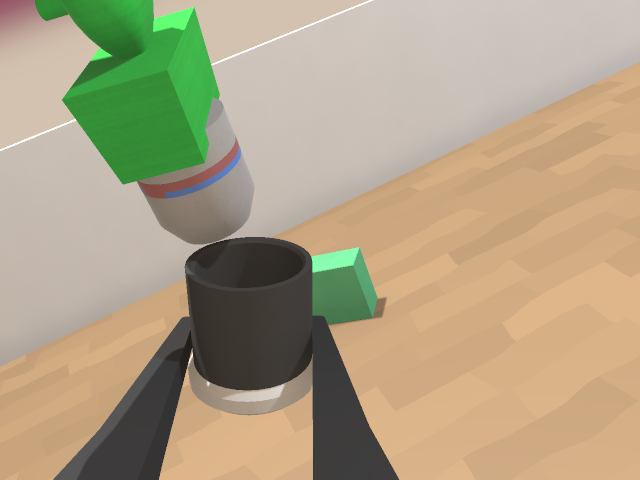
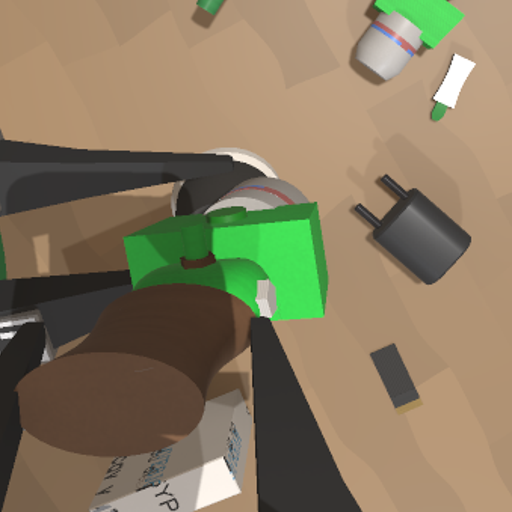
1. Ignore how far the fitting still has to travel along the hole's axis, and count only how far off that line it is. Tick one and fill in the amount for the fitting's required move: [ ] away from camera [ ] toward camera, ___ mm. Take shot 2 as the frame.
Away from camera, 11.2 mm

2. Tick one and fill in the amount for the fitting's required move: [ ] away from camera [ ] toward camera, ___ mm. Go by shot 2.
Away from camera, 11.2 mm

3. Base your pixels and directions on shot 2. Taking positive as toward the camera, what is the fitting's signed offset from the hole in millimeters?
+11.2 mm

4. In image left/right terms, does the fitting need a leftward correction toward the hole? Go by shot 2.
Yes

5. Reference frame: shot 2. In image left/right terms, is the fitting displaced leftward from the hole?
No

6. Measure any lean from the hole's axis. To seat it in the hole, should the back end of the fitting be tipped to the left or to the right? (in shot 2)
right

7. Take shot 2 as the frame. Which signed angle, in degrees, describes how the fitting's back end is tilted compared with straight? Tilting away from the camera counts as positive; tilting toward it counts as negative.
-14°
